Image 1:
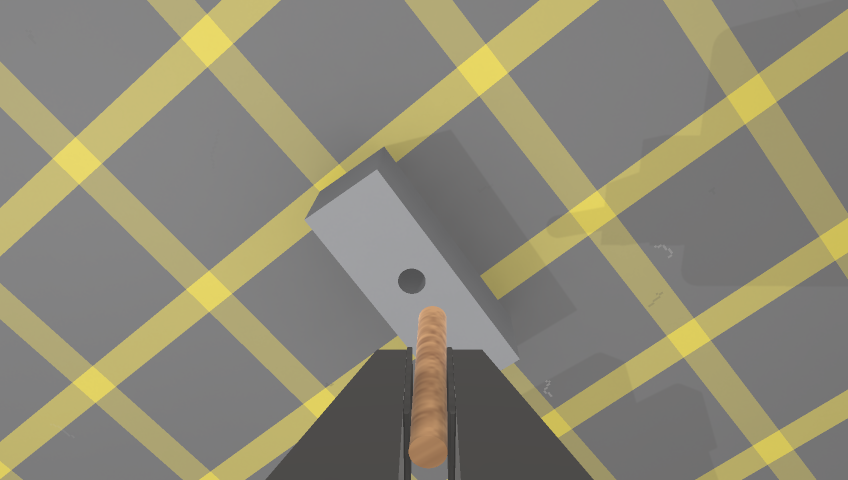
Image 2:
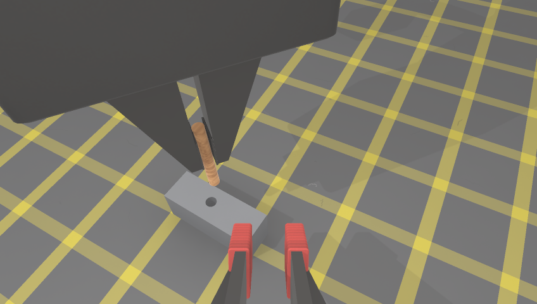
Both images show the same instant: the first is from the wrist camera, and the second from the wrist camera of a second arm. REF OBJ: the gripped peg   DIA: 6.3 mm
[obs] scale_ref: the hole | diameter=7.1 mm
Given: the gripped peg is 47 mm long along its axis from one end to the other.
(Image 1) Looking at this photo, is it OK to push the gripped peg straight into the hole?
No. Shift the gripped peg 5 mm left. Then slide it straight in.
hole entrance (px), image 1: (411,281)
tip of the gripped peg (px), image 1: (432,318)
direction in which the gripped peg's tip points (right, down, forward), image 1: [0.02, -0.34, 0.94]
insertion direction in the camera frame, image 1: [0.01, -0.34, 0.94]
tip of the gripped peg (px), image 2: (214,181)
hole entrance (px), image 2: (211,201)
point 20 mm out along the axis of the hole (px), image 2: (205,184)
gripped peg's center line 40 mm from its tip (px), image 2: (200,137)
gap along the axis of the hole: 20 mm
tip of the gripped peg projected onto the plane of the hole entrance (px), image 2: (219,199)
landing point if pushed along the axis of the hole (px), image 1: (432,282)
